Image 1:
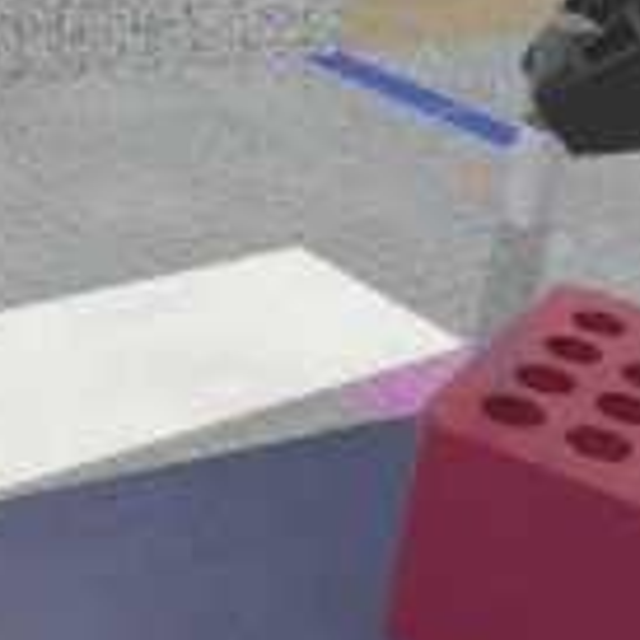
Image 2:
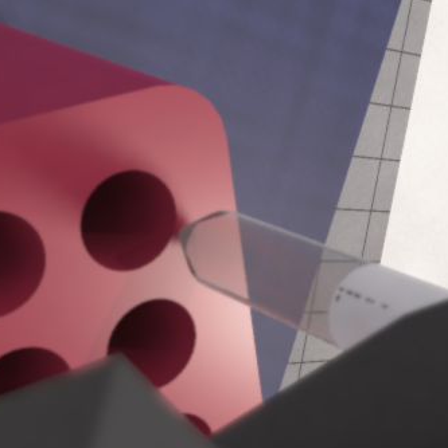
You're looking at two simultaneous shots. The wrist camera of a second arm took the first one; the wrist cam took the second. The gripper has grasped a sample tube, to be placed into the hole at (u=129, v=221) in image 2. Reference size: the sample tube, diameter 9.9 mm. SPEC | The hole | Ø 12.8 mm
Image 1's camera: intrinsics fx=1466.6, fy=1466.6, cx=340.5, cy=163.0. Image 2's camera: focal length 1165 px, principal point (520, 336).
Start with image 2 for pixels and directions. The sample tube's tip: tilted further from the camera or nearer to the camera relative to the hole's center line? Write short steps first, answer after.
If it were straight, the sample tube would be seen about 36° from end-on
It's seen about 31° from end-on
Its rear end leans 36 - 31 = 5° nearer to the camera, so its tip points further from the camera
So: Further
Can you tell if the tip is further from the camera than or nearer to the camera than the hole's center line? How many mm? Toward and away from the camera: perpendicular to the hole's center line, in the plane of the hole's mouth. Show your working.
Image 2: tip at (187, 234), hole at (129, 221)
Image 1: tip at (487, 389), hole at (513, 410)
Let g be the gap along the axis, d the offset away from image 2's camera, and s the offset downward in image 2
s ≈ -1.6 mm
In image 2 it looks 6.8 mm out along the axis: 0.55 g + 0.83 d + 0.01 s = 6.8
In image 1 it looks 2.9 mm out along the axis: 0.89 g + 0.39 d + 0.25 s = 2.9
Solving: g = 0.2 mm, d = 8.1 mm
So: 8.1 mm further
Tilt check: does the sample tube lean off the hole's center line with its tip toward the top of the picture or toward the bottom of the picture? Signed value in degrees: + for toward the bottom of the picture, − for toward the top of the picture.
2
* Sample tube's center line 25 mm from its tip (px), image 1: (512, 278)
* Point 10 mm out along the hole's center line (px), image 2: (174, 243)
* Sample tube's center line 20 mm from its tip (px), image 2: (273, 270)
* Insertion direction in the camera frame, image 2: [-0.73, -0.32, 0.61]
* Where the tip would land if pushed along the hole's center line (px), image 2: (185, 234)
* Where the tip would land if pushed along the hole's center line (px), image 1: (487, 390)
